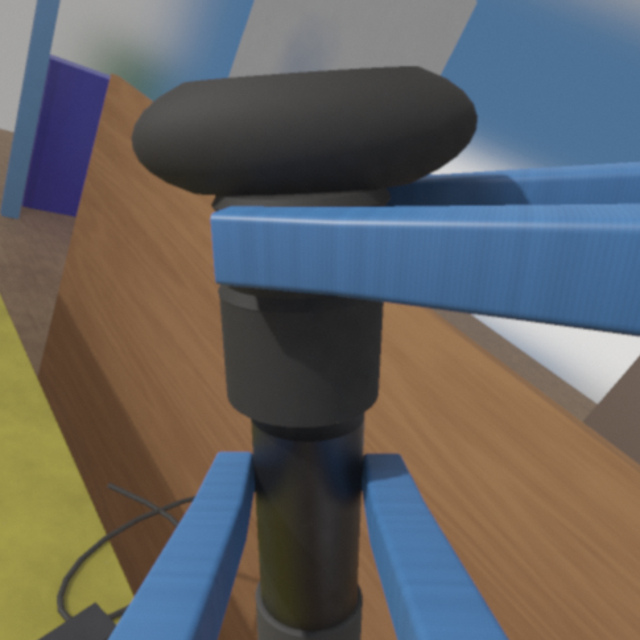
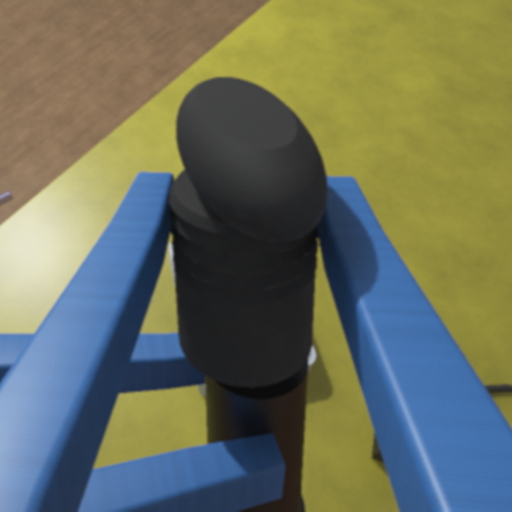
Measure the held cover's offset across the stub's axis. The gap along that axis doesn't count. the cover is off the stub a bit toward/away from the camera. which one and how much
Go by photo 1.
toward, 2 mm

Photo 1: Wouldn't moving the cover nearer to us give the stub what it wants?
No

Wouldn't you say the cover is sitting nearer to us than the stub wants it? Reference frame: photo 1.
Yes

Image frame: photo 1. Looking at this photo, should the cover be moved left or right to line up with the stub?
It should be moved right.

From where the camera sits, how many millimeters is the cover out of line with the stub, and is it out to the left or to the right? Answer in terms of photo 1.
1 mm, to the left
